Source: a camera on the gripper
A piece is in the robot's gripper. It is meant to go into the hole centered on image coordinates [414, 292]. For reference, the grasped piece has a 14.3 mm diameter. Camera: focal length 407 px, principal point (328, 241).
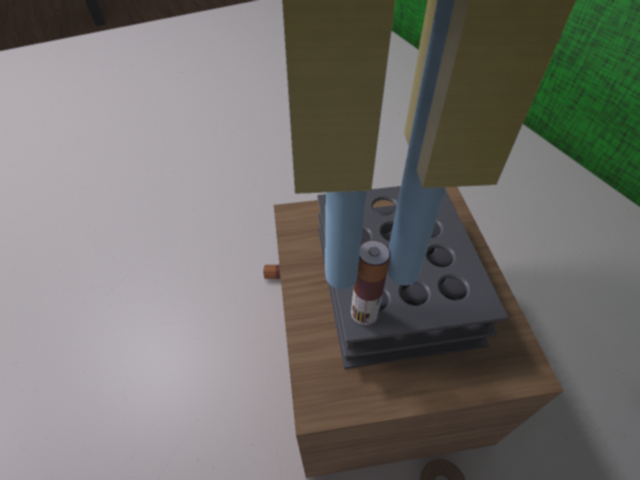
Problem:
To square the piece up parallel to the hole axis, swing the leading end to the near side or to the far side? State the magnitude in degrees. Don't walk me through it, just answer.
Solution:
1 degree to the far side
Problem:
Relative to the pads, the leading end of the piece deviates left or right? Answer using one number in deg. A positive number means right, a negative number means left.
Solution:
0
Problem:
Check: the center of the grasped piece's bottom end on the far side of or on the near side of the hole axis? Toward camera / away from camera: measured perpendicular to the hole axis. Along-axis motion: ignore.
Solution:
Near side
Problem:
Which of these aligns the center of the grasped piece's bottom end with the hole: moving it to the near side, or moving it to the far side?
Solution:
Far side
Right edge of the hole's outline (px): (428, 295)
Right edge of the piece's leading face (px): (378, 316)
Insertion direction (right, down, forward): [0.00, 0.64, 0.77]
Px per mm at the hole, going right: 1.9
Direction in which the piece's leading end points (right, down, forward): [-0.01, 0.65, 0.76]
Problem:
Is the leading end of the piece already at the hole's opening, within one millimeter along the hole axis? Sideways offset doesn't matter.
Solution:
Yes
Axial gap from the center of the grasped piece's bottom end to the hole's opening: 0.3 mm
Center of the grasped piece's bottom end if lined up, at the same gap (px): (414, 292)
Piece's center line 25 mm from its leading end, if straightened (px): (368, 286)
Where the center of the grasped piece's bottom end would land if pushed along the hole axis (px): (364, 313)
